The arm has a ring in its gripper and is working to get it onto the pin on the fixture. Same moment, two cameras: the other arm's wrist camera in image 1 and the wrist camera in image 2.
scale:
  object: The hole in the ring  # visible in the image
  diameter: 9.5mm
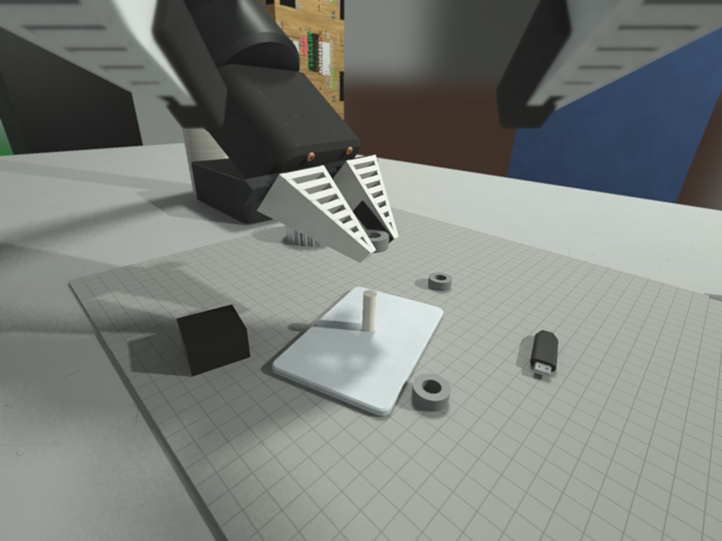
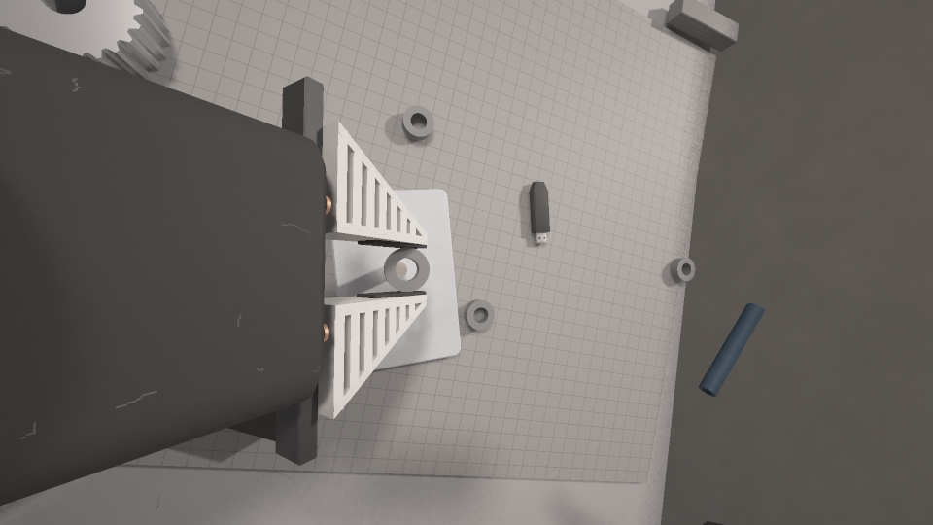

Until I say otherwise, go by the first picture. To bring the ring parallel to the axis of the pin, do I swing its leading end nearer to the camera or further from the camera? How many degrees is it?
0 deg

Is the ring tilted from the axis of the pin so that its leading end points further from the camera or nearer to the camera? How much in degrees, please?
0 deg

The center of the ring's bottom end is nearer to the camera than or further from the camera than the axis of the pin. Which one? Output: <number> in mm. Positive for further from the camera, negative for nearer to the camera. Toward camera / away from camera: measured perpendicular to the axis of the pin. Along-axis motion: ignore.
0.7

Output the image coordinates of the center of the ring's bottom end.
(372, 247)

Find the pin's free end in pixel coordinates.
(370, 293)

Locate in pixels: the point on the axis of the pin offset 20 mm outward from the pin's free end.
(371, 262)

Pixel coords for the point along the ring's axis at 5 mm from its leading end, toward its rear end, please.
(372, 238)

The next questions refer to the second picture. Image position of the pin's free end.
(399, 269)

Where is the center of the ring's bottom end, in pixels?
(405, 269)

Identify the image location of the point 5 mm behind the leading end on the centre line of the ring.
(406, 269)

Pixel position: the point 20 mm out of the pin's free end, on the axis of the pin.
(404, 270)

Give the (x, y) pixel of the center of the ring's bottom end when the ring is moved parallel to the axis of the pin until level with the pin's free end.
(398, 268)

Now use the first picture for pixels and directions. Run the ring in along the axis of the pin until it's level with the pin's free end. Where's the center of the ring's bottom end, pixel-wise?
(370, 292)
